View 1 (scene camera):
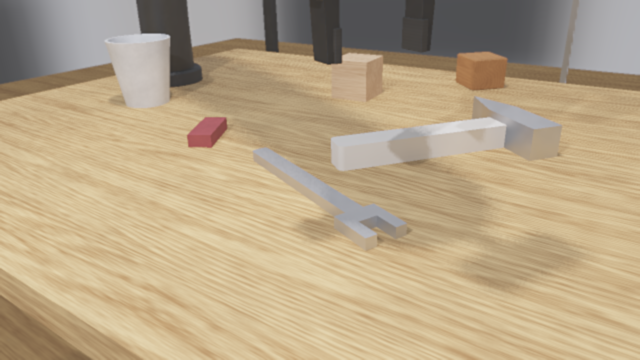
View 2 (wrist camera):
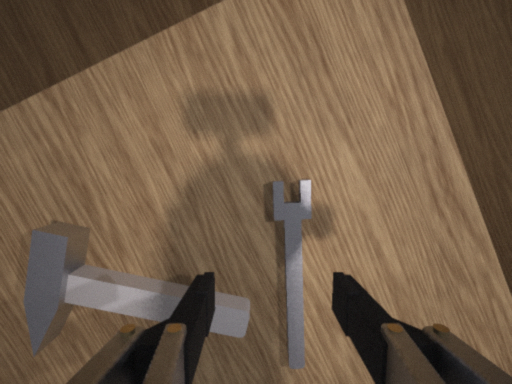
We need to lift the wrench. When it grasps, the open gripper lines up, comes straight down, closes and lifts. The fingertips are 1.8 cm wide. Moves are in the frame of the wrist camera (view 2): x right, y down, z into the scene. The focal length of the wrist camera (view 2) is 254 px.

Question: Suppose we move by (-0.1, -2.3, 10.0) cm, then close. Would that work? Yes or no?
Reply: No
